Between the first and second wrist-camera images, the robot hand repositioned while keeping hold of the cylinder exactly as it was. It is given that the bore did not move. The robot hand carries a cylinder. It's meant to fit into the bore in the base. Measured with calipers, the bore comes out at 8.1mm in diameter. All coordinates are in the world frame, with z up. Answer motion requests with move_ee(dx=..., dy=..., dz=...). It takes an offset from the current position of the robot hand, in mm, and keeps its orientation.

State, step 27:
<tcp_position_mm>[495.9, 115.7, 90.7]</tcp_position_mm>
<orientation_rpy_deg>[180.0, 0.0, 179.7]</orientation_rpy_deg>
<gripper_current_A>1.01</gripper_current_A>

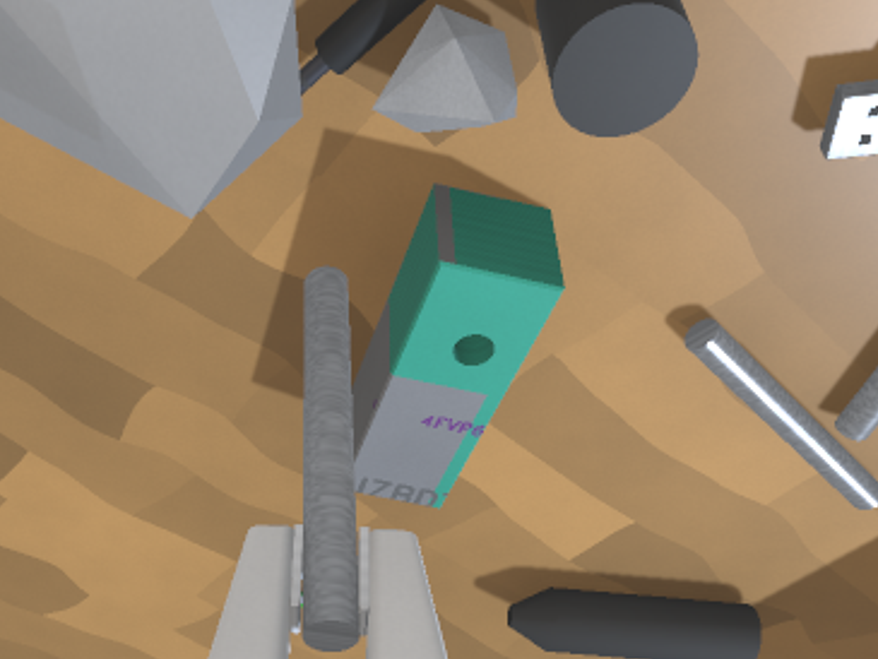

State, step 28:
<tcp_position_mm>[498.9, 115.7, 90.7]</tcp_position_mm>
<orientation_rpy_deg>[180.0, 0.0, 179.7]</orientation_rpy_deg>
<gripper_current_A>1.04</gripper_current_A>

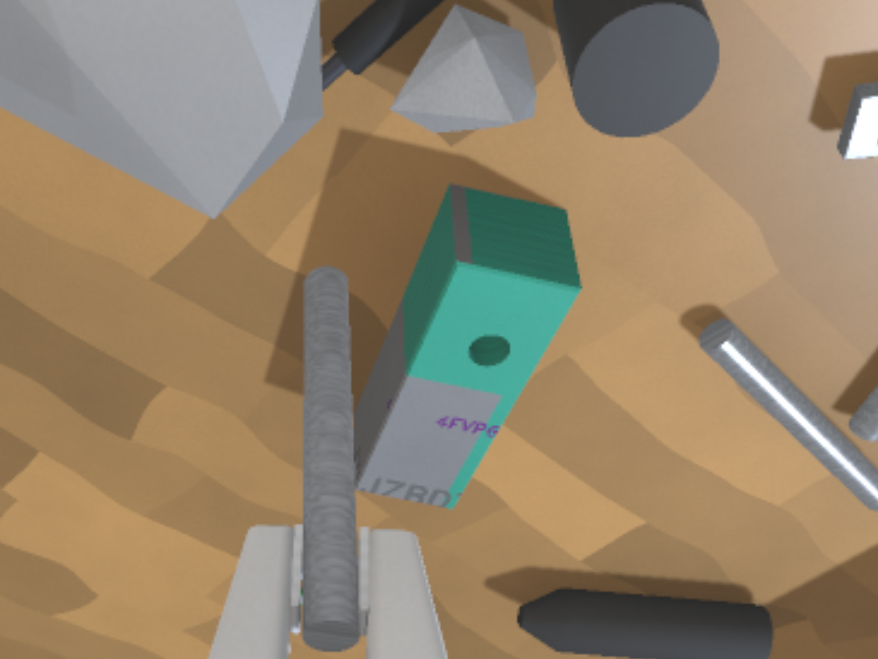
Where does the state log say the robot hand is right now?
[498.9, 115.7, 90.7]
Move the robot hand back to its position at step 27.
move_ee(dx=-3.0, dy=0.0, dz=0.0)
